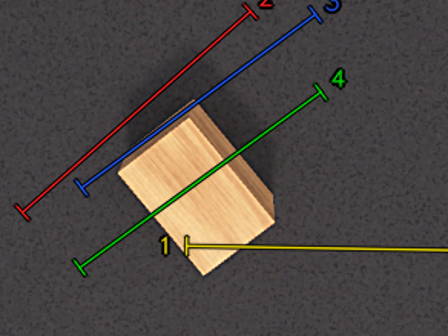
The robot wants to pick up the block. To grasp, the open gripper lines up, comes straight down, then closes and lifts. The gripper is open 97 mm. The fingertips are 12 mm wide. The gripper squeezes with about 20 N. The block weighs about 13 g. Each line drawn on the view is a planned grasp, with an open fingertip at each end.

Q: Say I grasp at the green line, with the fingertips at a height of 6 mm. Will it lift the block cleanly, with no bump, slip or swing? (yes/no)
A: yes
